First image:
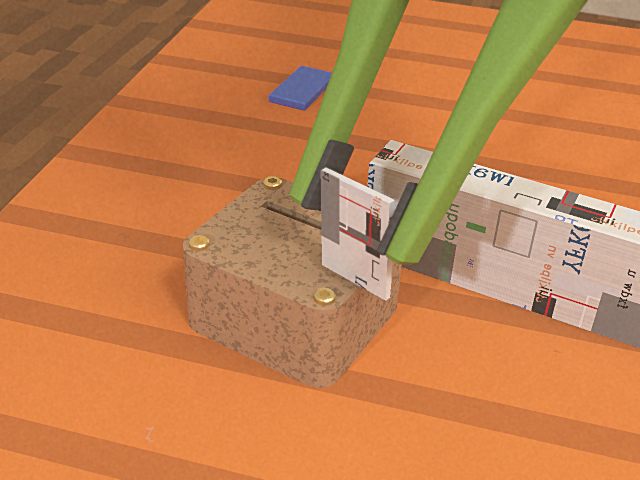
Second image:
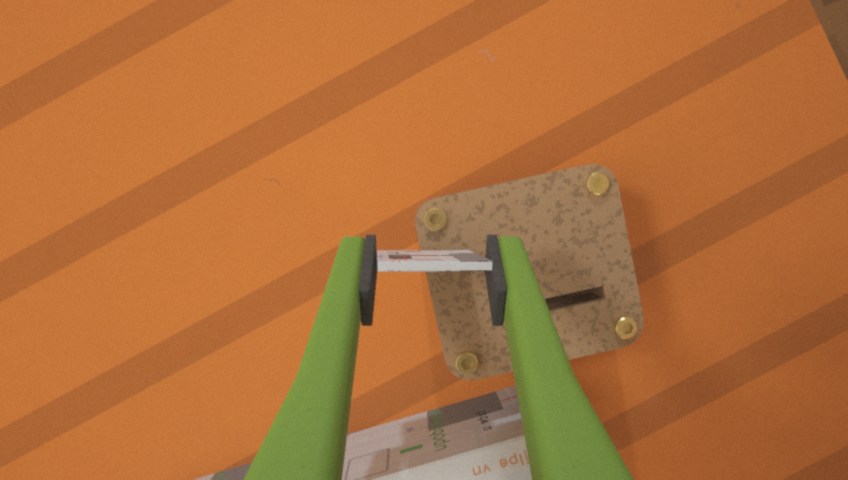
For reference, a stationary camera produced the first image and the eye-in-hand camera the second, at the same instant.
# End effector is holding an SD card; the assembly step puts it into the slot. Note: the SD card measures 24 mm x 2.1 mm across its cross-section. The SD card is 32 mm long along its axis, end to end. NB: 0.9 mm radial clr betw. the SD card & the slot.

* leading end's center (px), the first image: x=355, y=281
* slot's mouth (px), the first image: x=297, y=216
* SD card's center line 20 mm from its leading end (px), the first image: x=356, y=222
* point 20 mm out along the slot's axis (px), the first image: x=299, y=162
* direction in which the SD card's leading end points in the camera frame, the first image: [0.01, 0.82, 0.58]
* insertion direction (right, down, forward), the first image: [-0.04, 0.80, 0.60]
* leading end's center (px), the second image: x=422, y=254
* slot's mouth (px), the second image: x=557, y=302
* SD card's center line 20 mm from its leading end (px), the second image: x=430, y=261
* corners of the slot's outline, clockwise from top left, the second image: x=509, y=306, x=602, y=285, x=605, y=299, x=512, y=320
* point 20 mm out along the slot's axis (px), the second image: x=578, y=317
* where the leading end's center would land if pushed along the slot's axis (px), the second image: x=422, y=253
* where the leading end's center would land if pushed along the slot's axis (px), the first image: x=354, y=289

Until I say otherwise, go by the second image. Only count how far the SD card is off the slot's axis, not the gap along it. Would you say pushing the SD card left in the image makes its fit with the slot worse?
Yes

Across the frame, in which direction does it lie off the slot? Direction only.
left

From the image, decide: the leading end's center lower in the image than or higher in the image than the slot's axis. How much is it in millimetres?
higher, 13.5 mm

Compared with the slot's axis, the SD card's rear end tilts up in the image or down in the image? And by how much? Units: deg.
up, 1°

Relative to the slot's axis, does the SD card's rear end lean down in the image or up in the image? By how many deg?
up, 1°

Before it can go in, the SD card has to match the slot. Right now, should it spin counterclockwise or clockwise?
counterclockwise

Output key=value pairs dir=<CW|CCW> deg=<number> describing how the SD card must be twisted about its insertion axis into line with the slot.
dir=CCW deg=12

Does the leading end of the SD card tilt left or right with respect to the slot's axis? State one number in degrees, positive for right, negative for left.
-3

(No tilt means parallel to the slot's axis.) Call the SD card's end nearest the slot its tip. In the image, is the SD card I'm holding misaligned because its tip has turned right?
No
